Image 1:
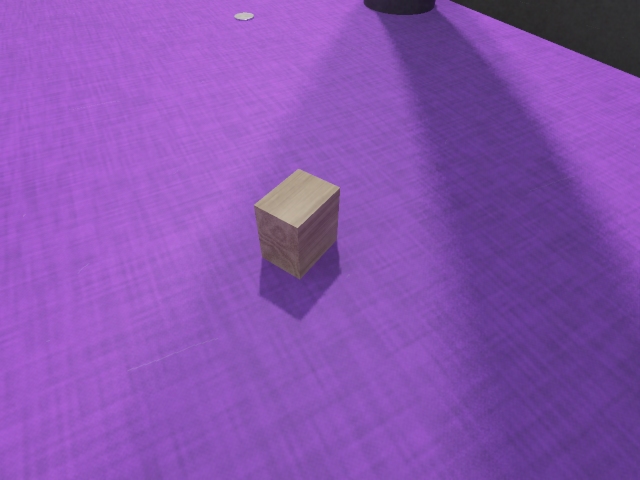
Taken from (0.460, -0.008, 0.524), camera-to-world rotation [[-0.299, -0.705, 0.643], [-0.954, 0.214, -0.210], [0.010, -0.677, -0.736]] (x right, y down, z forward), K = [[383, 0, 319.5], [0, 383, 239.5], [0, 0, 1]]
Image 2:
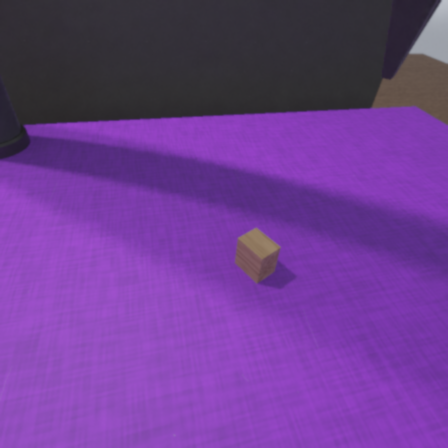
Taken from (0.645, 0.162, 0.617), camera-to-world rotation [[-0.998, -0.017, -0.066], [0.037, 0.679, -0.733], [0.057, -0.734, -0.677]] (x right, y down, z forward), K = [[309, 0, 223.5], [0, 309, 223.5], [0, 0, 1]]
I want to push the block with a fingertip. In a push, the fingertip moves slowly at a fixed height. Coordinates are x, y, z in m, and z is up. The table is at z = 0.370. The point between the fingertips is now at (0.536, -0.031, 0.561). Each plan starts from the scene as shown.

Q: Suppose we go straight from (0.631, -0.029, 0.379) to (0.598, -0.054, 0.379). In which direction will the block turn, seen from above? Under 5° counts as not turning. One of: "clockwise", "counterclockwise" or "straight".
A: clockwise

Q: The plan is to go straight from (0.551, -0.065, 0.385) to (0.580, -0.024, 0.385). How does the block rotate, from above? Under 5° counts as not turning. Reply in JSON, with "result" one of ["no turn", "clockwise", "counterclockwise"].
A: {"result": "clockwise"}

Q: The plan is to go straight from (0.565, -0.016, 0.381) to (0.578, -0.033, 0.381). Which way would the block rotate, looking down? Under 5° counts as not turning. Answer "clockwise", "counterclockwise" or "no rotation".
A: counterclockwise

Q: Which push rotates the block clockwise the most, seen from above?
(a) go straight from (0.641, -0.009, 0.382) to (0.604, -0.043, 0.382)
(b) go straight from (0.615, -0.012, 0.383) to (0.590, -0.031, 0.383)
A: (a)

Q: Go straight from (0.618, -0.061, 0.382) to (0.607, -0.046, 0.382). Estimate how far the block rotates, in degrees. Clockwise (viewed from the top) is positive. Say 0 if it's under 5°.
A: -15
